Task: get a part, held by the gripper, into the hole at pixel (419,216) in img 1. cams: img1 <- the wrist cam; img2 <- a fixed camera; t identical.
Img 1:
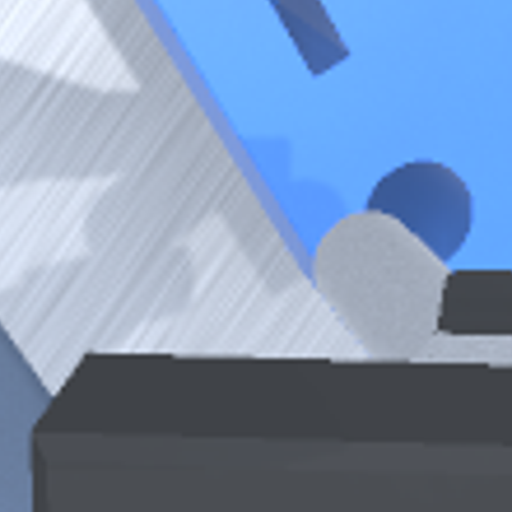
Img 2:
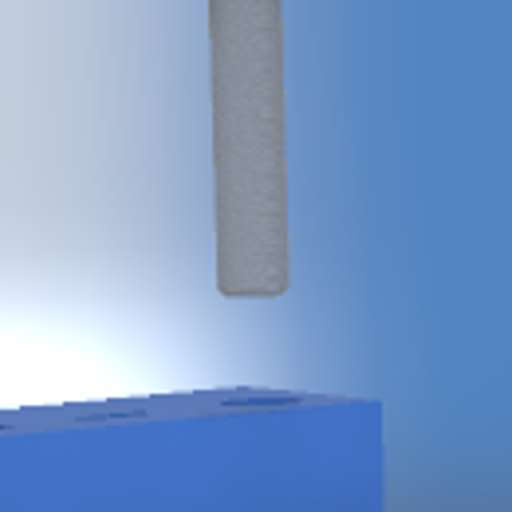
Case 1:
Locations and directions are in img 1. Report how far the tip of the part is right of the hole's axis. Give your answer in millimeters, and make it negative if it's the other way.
-13

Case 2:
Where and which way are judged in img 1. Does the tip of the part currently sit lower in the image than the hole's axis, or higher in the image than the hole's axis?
higher
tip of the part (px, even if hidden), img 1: (362, 259)
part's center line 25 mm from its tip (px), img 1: (428, 331)
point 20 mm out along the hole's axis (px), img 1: (469, 263)
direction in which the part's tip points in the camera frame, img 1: [-0.37, -0.22, 0.90]
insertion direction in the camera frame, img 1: [-0.37, -0.22, 0.90]
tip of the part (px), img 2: (253, 296)
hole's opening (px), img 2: (261, 402)
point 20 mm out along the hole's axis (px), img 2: (258, 289)
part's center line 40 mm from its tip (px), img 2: (247, 62)
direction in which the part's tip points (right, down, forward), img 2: [0.04, 0.99, 0.13]
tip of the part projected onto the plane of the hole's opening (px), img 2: (257, 409)
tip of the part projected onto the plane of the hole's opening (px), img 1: (319, 212)
